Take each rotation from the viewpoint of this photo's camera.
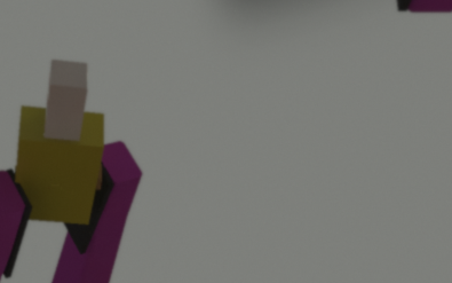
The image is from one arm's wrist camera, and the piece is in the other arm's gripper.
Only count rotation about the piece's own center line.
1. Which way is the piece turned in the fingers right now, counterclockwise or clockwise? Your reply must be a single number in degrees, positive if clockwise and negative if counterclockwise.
28

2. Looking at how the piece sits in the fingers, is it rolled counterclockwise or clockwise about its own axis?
clockwise
